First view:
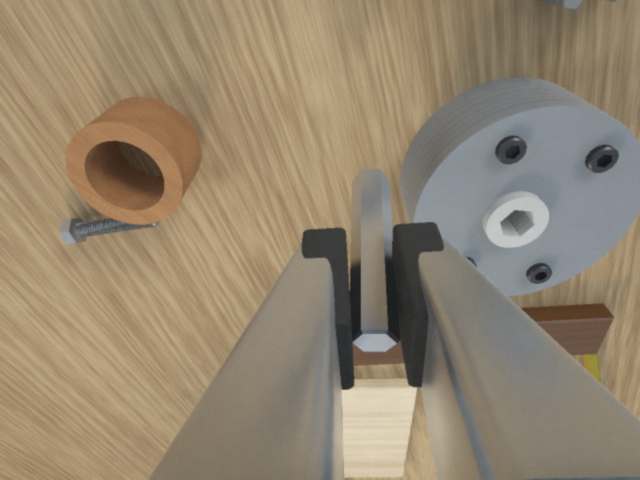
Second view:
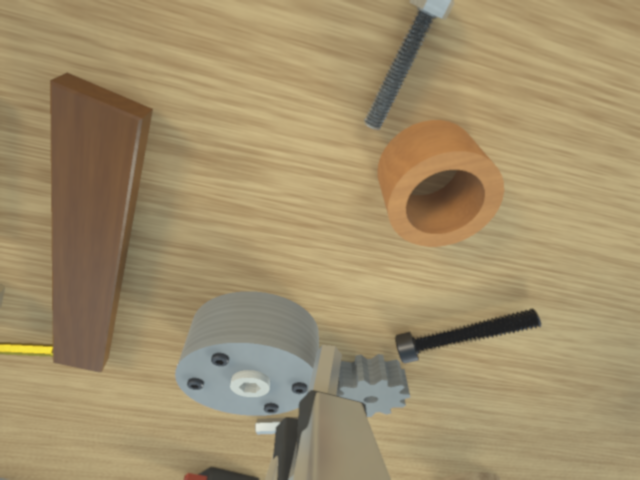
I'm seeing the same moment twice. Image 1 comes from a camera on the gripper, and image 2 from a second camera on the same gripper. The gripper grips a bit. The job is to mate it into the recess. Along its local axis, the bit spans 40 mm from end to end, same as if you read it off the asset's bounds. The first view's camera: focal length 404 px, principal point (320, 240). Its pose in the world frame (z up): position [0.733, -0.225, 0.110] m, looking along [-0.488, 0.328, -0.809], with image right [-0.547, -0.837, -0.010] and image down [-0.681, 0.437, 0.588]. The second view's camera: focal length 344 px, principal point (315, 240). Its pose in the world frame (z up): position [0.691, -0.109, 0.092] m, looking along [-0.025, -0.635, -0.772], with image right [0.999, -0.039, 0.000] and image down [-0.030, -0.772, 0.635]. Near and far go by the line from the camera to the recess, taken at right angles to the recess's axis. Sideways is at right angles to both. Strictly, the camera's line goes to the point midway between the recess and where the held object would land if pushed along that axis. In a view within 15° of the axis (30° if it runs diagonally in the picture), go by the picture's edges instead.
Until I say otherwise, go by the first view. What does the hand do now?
Tilt the bit's rear end 10 deg right and 10 deg to the near side, pivoting on its leading end. Roll it 11 deg clockwise, as seen from its rear end. Move the bit 26 mm right and 30 mm to the far side. Then guide it straight in.
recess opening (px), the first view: (517, 223)
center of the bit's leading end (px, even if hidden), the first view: (370, 180)
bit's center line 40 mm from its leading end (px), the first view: (374, 342)
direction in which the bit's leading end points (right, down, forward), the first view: [0.07, -0.76, 0.65]
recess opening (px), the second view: (249, 387)
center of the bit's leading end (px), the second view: (329, 352)
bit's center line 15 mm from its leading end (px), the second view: (322, 391)
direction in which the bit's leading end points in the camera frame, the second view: [0.17, -0.49, 0.86]
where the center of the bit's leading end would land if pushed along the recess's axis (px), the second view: (329, 349)
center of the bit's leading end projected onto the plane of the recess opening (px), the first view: (370, 178)
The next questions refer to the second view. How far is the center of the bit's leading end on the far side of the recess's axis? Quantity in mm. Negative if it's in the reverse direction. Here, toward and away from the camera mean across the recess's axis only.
-28
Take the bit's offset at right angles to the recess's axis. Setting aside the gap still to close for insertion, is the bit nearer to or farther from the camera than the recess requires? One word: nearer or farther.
nearer
